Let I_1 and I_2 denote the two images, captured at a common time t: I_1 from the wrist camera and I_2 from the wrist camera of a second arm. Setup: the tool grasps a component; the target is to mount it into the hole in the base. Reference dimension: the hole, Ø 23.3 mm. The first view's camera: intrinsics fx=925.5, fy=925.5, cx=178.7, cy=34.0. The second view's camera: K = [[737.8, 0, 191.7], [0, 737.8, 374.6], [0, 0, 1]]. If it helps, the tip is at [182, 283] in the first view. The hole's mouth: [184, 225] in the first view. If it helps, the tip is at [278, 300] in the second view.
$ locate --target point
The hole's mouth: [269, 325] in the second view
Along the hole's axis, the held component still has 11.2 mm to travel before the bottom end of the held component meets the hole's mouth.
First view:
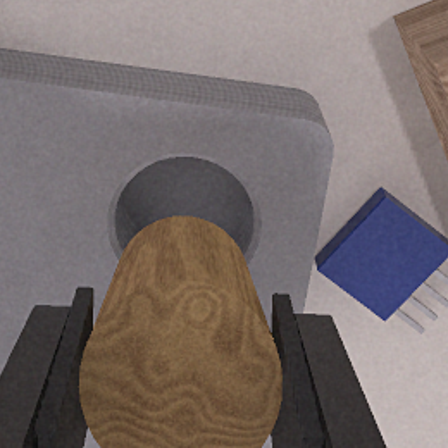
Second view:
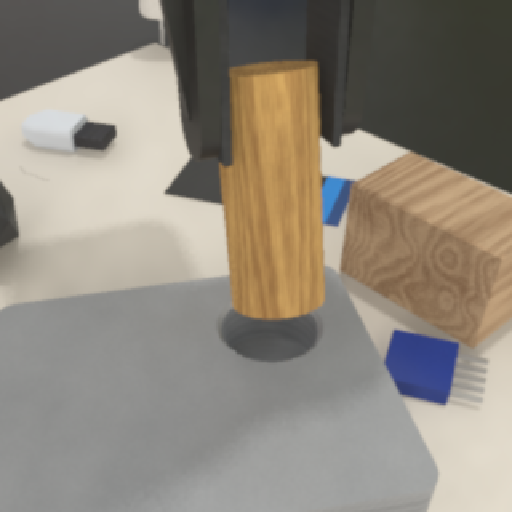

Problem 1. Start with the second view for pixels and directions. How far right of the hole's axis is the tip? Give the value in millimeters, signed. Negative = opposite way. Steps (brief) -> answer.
Tip at [278, 300], hole at [269, 325]
Gap along the axis ≈ 11.2 mm
Pushed straight in, it lands at [275, 336]
Its miss has a component of 7.0 px right
Scale that way ≈ 4.23 px/mm
Offset = 7.0 / 4.23 = 1.7 mm
So: 1.7

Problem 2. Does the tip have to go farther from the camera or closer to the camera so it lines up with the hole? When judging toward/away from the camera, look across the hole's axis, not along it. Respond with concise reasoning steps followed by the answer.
The second view: tip at [278, 300], hole at [269, 325]
The first view: tip at [182, 283], hole at [184, 225]
Let g be the gap along the axis, d the offset away from the second view's camera, and s the offset to the right in the second view
s ≈ 1.7 mm
In the second view it looks 5.7 mm out along the axis: 0.75 g + 0.66 d = 5.7
In the first view it looks 8.8 mm out along the axis: 0.44 g - 0.83 d + 0.35 s = 8.8
Solving: g = 11.1 mm, d = -4.0 mm
So: Farther

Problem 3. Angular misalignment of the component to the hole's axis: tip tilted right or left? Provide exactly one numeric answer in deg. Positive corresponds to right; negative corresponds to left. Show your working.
Tip at [278, 300]
30 mm back along its center line: [269, 165]
If it were straight, that would be at [286, 181]
The difference has a component of 17.6 px left
At about 5.0 px/mm, that's 17.6 / 5.0 = 3.5 mm
Its rear end leans asin(3.5 / 30) = 7° that way, so its tip points right
So: 7

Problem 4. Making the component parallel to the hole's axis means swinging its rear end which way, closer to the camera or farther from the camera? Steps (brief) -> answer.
If it were straight, the component would be seen about 50° from end-on
It's seen about 67° from end-on
Its rear end leans 67 - 50 = 17° farther from the camera, so its tip points closer to the camera
So: Closer
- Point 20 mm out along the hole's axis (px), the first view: [182, 287]
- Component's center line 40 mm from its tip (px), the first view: [181, 358]
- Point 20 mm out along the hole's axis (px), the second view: [273, 257]
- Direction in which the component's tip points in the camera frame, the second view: [0.11, 0.88, 0.47]
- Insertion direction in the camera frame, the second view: [0.03, 0.70, 0.71]
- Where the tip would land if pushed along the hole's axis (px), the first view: [183, 249]
